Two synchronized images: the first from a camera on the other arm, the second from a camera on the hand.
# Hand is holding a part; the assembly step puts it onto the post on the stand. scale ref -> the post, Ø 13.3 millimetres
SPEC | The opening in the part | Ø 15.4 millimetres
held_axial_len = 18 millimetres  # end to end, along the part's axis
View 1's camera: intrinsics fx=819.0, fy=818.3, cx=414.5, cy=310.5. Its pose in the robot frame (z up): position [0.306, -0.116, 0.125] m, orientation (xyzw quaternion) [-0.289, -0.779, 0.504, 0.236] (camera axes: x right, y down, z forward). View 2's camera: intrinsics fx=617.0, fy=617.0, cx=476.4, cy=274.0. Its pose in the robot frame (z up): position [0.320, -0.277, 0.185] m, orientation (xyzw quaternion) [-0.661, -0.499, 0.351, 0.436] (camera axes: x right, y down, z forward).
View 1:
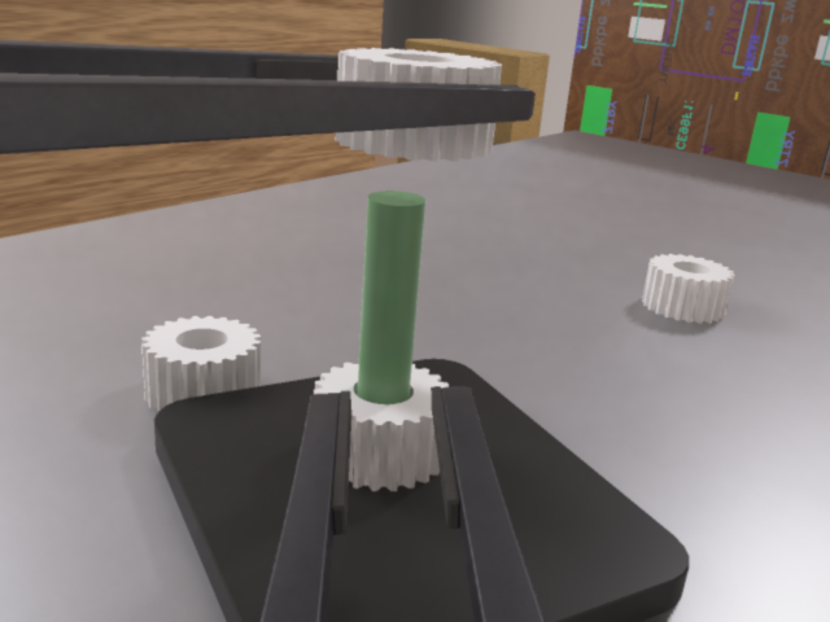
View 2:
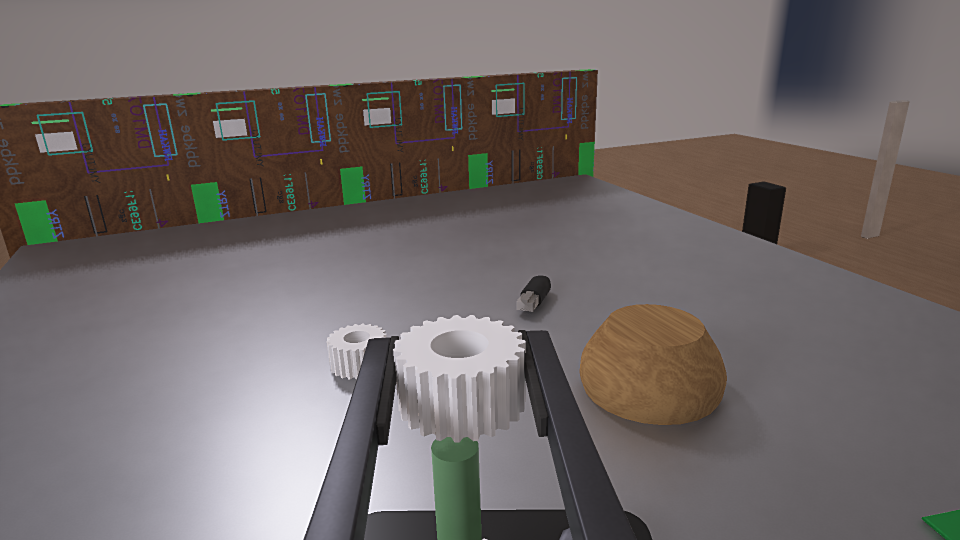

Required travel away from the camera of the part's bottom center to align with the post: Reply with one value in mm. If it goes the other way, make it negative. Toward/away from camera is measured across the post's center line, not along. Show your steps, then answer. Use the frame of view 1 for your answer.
View 1: bottom at (414, 143), post at (396, 198)
View 2: bottom at (462, 402), post at (454, 446)
Let g be the gap along the axis, d the offset away from view 1's camera, and s the offset to the right in view 1
s ≈ 3.0 mm
In view 1 it looks 12.2 mm out along the axis: 0.97 g + 0.25 d = 12.2
In view 2 it looks 2.6 mm across the axis (right is positive): -0.84 d + 0.54 s = 2.6
Solving: g = 12.9 mm, d = -1.2 mm
Answer: +1.2
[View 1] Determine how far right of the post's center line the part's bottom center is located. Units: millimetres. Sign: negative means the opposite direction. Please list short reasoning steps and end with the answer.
Bottom at (414, 143), post at (396, 198)
Gap along the axis ≈ 12.9 mm
Pushed straight on, it lands at (409, 200)
Its miss has a component of 13.1 px right
Scale that way ≈ 4.37 px/mm
Offset = 13.1 / 4.37 = 3.0 mm
Answer: +3.0
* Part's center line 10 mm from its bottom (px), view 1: (417, 98)
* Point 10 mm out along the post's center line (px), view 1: (399, 154)
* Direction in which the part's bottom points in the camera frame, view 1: [-0.08, 0.92, 0.38]
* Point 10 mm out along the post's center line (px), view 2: (453, 416)
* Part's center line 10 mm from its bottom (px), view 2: (460, 371)
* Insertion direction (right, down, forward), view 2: [0.03, 0.93, 0.37]
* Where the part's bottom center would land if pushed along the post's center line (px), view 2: (463, 441)
